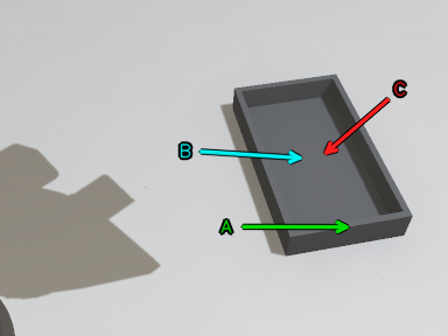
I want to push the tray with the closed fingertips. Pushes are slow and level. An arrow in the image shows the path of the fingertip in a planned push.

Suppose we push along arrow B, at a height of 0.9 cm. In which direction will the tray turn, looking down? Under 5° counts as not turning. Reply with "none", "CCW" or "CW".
none
